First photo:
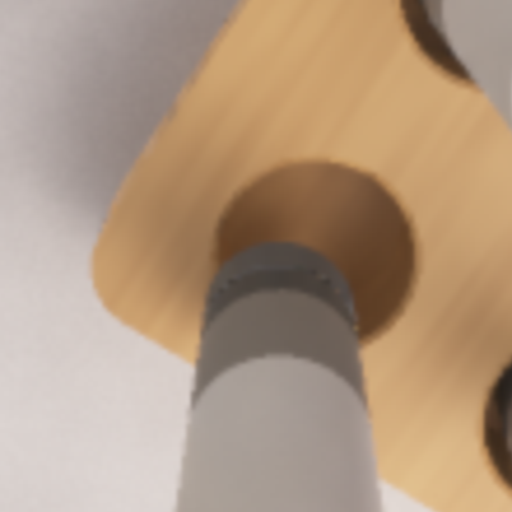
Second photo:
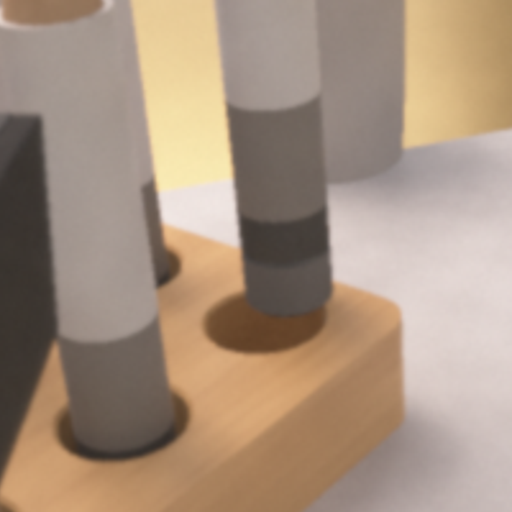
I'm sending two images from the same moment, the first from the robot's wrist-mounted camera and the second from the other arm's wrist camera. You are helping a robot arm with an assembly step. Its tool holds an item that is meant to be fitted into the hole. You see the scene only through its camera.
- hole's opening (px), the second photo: [264, 319]
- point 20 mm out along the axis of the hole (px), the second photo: [255, 231]
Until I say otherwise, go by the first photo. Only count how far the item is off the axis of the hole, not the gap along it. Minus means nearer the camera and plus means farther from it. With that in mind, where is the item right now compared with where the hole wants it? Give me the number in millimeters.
+6 mm
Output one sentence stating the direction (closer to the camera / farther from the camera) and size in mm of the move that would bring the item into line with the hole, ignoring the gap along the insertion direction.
Move it 6 mm closer to the camera.
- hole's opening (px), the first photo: [316, 258]
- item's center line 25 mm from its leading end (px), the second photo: [280, 185]
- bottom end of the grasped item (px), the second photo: [289, 296]
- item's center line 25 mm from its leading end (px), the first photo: [279, 379]
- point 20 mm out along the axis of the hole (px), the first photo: [320, 306]
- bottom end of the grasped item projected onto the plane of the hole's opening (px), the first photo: [279, 307]
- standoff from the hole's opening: 0.002 m
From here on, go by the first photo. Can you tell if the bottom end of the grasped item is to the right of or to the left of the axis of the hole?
left
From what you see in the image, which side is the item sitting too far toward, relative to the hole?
The left
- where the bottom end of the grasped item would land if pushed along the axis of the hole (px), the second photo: [290, 302]
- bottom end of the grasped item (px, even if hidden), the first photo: [279, 311]
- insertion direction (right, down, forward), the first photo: [0.00, -0.40, 0.92]
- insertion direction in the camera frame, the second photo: [0.08, 0.87, 0.49]
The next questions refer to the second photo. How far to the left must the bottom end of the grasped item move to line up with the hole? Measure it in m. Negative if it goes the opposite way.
0.005
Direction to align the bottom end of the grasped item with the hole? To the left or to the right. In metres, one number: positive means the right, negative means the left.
-0.005
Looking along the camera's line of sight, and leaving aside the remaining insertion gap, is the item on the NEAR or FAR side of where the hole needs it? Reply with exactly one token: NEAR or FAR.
FAR
